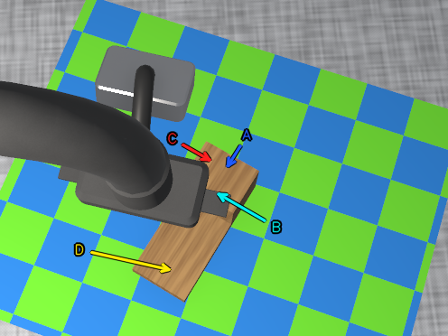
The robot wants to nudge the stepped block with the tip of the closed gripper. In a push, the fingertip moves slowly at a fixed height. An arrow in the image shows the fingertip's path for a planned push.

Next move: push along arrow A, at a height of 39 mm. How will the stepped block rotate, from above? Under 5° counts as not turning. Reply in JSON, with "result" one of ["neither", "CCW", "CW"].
{"result": "neither"}
